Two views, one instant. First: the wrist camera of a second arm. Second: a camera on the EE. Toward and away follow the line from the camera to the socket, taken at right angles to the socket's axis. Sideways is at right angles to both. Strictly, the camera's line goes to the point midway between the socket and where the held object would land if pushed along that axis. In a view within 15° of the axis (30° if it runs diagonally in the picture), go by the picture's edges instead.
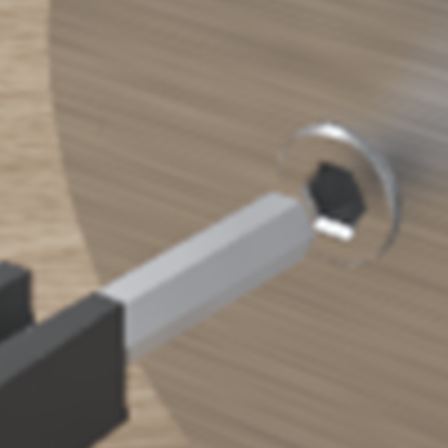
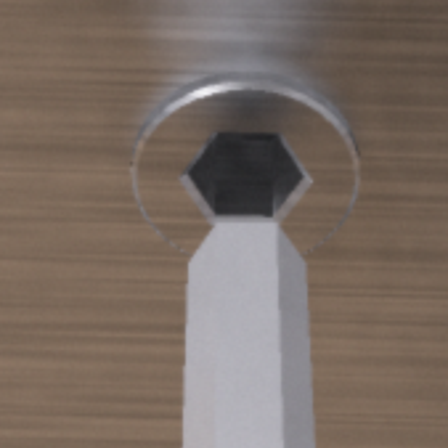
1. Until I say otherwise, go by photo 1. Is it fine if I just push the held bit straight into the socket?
Not yet. Roll the held bit 2° clockwise, as seen from its back end. Then slide it straight in.
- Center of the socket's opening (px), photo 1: (333, 197)
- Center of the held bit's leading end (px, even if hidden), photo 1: (289, 224)
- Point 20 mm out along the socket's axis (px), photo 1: (232, 256)
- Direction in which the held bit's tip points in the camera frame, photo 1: [0.62, -0.20, 0.76]
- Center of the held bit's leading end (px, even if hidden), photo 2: (246, 258)
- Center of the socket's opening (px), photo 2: (245, 179)
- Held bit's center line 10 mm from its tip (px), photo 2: (247, 356)
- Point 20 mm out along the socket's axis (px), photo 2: (247, 365)
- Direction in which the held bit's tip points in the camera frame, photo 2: [0.01, -0.42, 0.91]
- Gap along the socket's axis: 8.9 mm
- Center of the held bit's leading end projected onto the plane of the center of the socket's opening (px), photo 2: (246, 181)
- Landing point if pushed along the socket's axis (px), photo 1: (333, 198)
